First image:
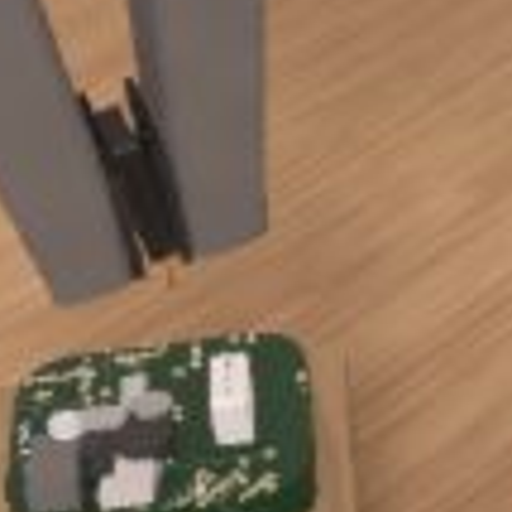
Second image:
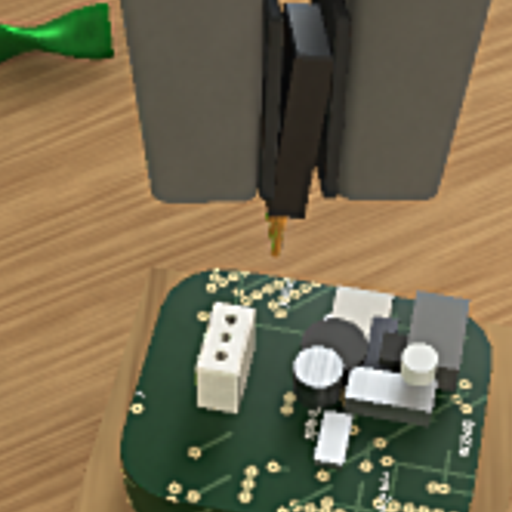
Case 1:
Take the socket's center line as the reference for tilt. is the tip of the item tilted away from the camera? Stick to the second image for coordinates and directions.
no
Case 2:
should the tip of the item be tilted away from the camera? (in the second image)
yes
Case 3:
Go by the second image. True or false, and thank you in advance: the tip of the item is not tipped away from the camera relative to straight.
True
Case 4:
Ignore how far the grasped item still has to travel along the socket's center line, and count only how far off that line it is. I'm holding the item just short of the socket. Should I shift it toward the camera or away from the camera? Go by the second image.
I should shift it away from the camera.
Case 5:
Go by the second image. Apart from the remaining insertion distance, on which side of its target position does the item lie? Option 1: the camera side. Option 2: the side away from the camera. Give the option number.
1
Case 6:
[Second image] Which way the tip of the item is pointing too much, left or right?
It points too much to the left.
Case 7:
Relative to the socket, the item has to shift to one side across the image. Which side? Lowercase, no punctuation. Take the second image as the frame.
left
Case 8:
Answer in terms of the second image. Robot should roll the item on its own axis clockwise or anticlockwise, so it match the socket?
clockwise
